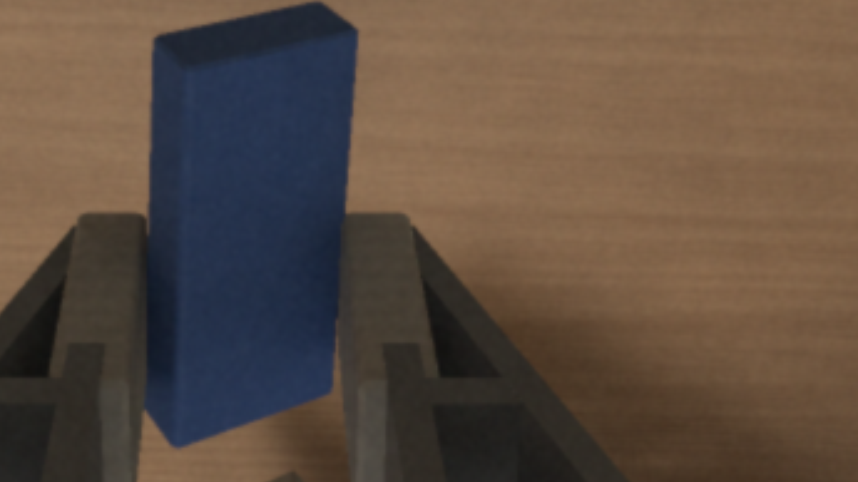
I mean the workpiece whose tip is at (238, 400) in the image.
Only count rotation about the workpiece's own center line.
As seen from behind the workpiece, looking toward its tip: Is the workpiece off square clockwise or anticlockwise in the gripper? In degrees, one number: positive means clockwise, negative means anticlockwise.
-30
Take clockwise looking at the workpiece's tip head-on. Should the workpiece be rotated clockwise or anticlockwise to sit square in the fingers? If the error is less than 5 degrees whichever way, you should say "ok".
anticlockwise
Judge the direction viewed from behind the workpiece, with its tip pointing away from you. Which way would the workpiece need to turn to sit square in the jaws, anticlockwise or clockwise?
clockwise
